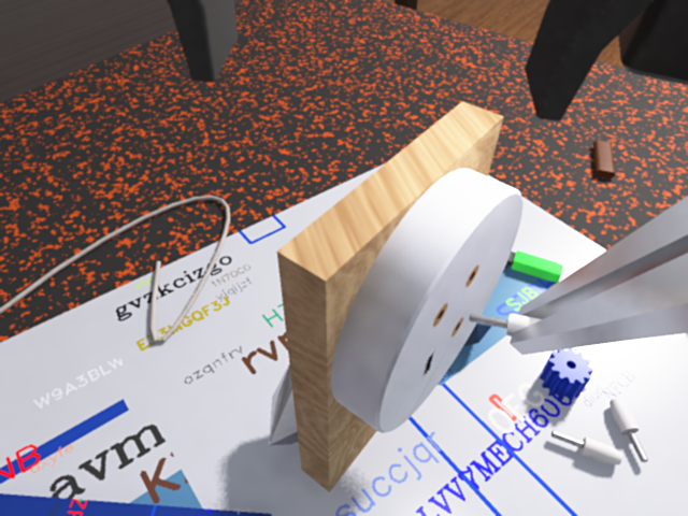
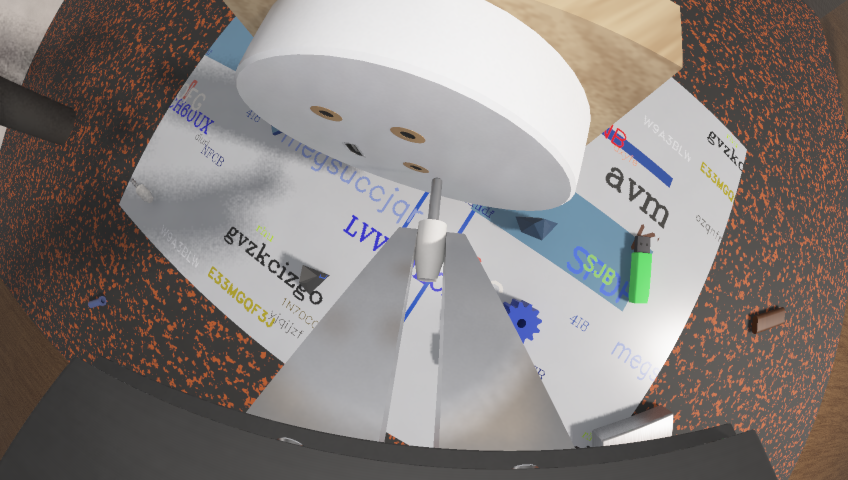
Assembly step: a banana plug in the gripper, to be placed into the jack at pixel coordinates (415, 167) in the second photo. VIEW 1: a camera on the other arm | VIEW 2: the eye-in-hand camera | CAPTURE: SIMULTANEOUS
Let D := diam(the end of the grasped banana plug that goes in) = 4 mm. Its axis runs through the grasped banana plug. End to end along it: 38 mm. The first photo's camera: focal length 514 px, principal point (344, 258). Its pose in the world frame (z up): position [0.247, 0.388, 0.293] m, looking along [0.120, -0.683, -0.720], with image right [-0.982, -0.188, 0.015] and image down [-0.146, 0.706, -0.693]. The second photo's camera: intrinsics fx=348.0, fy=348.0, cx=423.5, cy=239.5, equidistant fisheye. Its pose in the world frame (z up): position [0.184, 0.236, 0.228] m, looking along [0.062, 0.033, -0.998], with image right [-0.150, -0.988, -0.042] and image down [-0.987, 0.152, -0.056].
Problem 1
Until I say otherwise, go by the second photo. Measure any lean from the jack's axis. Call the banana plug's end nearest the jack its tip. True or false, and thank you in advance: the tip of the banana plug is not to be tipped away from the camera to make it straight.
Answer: True

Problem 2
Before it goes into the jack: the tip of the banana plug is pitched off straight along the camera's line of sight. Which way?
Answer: Away from the lens

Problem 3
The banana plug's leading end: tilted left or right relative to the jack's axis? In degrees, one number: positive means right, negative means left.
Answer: -11

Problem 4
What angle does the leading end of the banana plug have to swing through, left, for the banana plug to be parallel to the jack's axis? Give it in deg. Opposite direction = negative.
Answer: -11

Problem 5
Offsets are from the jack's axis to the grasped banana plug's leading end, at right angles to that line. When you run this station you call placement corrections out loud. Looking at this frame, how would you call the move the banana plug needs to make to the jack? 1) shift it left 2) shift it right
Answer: 1
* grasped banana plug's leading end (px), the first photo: (469, 317)
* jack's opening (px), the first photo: (457, 327)
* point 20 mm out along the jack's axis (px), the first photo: (497, 349)
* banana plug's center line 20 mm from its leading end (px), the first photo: (513, 325)
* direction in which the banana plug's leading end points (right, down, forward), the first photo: [-0.88, -0.14, 0.45]
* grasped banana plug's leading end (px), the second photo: (437, 179)
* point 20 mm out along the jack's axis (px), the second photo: (398, 217)
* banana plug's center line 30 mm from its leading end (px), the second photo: (429, 256)
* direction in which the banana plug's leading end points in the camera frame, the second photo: [0.11, -0.95, 0.29]
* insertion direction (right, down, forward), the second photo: [0.32, -0.95, 0.04]
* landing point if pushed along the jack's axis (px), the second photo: (438, 175)
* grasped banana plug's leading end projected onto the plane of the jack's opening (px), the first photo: (466, 315)
